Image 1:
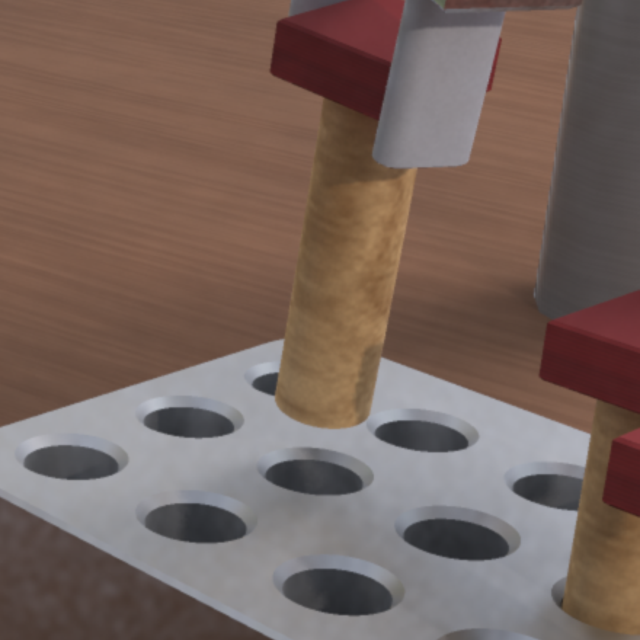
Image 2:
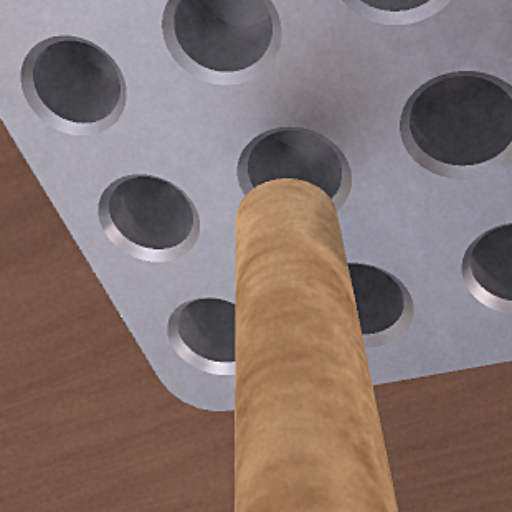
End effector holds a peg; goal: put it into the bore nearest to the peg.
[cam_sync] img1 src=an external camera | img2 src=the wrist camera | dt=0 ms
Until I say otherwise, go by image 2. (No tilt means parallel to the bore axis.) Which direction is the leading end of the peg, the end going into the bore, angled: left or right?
left
